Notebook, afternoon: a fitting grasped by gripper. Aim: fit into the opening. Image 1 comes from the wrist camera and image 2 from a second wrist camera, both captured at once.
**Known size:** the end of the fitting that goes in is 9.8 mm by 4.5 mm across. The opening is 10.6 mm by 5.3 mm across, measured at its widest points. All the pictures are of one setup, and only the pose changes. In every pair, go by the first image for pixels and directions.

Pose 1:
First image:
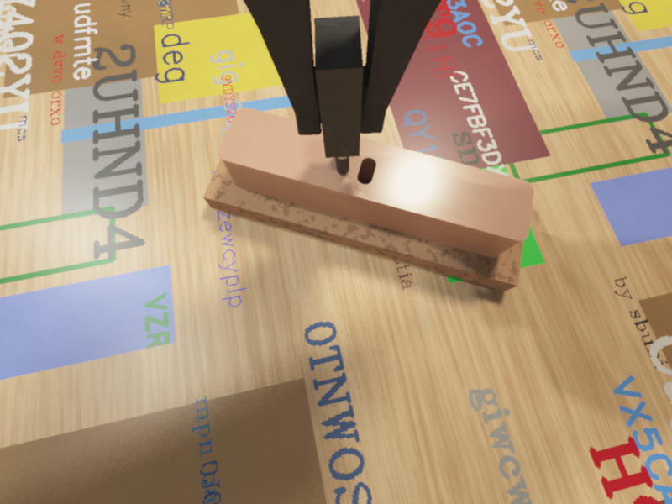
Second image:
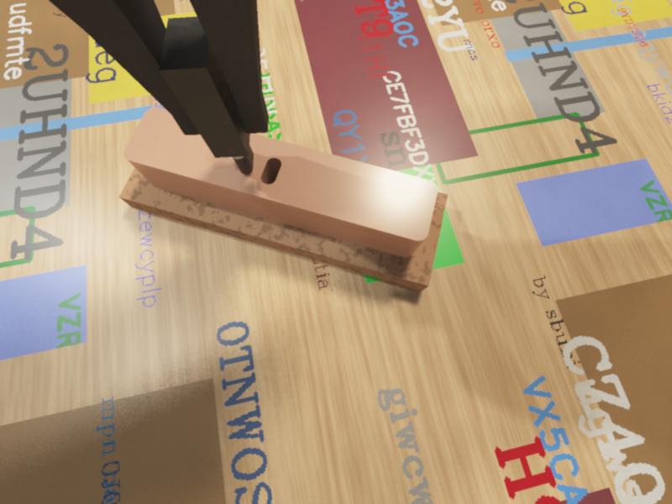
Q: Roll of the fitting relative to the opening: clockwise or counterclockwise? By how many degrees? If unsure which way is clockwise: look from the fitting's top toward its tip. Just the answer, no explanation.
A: counterclockwise, 18°
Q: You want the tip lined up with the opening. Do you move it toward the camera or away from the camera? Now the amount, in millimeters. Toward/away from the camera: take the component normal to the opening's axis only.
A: toward, 1.6 mm
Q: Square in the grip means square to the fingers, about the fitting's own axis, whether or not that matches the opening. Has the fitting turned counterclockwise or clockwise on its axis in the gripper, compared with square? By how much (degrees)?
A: 0°
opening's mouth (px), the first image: (366, 170)
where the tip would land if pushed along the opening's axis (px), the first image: (342, 163)
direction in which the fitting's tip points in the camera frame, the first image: [0.04, 0.32, 0.95]

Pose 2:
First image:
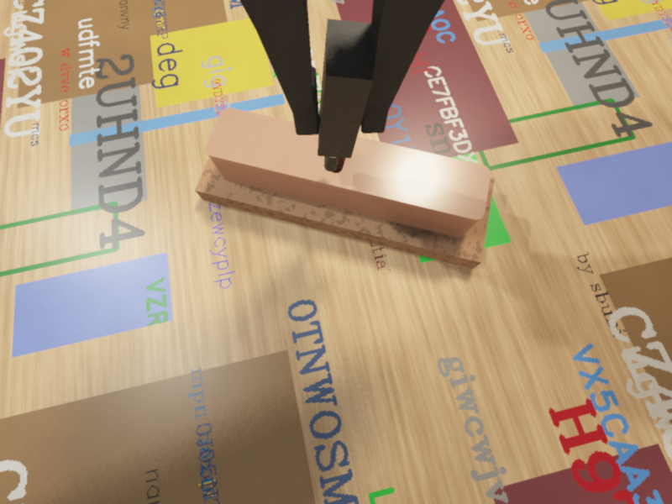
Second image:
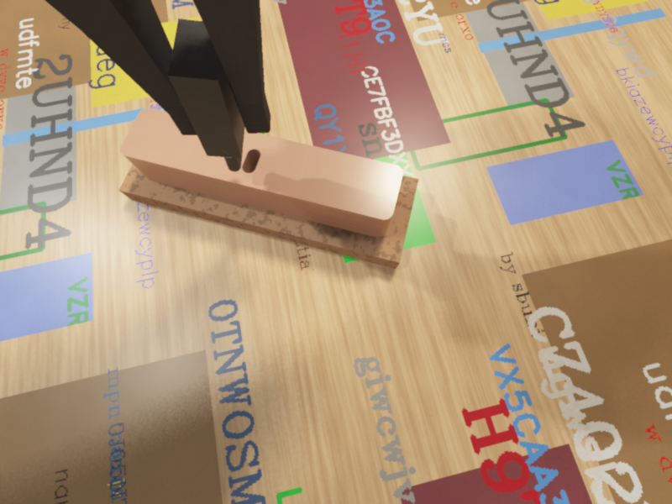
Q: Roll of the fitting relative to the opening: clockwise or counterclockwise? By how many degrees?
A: counterclockwise, 14°
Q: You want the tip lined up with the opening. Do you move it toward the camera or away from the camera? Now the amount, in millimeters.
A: away, 6.1 mm
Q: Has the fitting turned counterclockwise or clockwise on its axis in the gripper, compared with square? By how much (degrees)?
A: clockwise, 3°
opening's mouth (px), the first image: (337, 160)
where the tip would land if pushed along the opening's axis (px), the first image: (331, 175)
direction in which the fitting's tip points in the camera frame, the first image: [-0.11, 0.26, 0.96]

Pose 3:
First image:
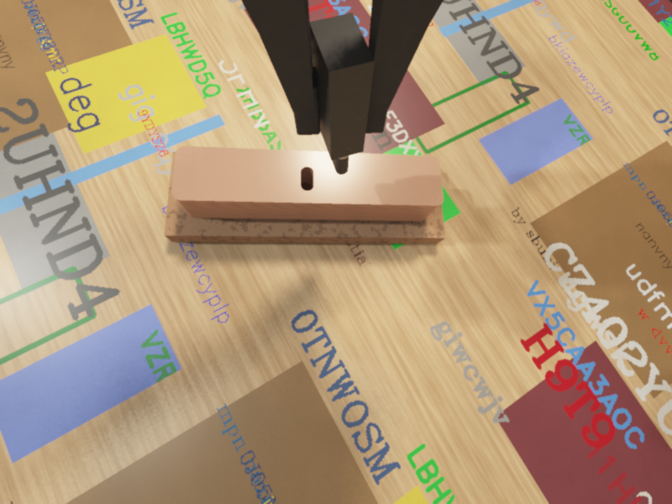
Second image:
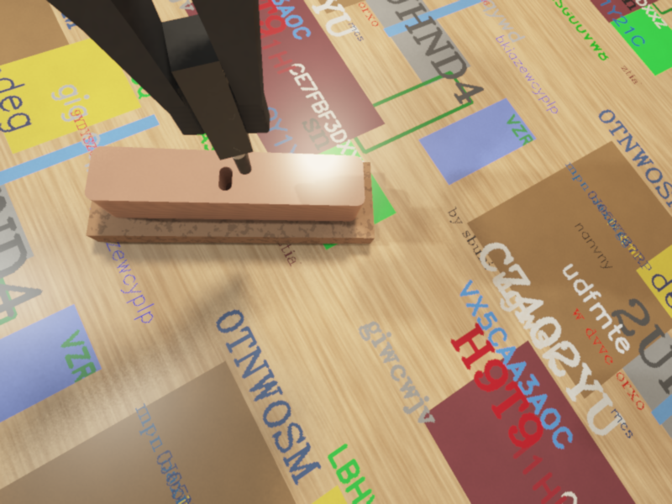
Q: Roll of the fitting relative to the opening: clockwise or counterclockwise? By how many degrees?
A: counterclockwise, 15°
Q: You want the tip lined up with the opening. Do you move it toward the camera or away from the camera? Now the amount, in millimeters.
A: away, 2.5 mm
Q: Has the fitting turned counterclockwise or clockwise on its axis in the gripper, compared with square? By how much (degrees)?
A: counterclockwise, 15°
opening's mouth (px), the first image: (307, 178)
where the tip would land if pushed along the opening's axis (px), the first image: (332, 189)
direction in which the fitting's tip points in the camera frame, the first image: [0.00, 0.33, 0.94]
